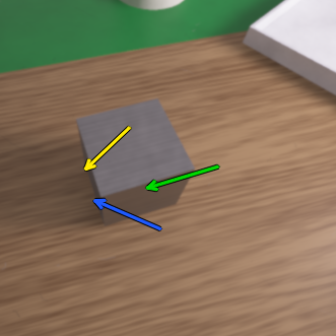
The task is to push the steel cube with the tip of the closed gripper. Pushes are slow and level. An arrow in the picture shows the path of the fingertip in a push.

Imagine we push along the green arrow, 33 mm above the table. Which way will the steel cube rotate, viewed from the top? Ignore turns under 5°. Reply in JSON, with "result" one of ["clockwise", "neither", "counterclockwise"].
{"result": "clockwise"}

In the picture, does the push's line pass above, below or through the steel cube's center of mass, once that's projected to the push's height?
Below it

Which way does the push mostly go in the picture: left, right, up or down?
left

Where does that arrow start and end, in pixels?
From [217, 166] to [147, 187]
